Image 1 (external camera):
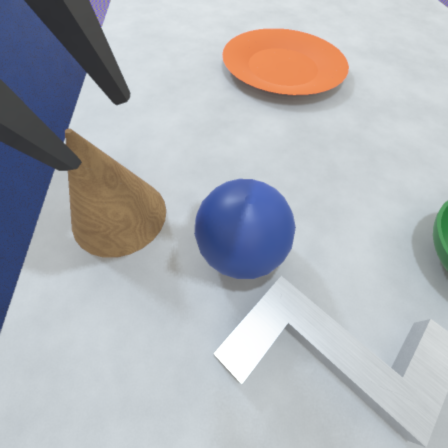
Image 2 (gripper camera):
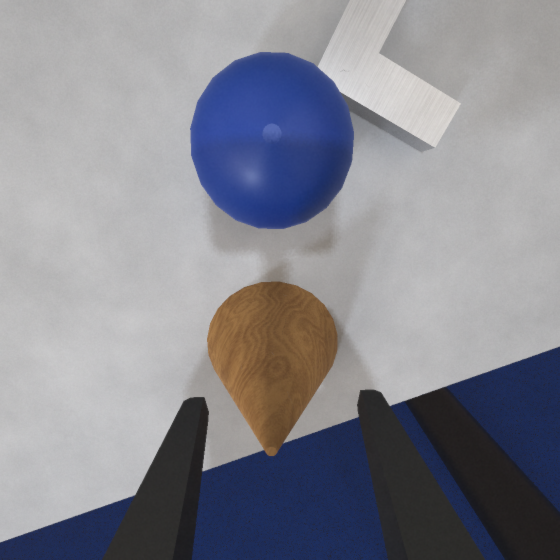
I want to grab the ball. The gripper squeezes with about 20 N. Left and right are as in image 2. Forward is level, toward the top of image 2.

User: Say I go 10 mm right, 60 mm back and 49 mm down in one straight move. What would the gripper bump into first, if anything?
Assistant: Nothing
